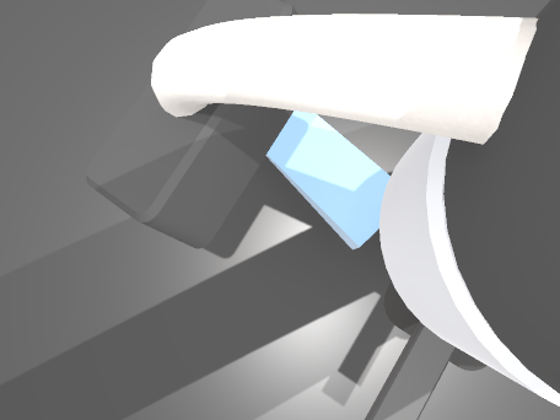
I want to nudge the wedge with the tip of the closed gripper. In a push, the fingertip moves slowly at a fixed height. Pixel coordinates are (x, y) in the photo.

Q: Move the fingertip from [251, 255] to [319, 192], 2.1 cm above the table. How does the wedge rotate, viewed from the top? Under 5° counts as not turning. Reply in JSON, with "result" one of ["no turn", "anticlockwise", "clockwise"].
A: {"result": "no turn"}
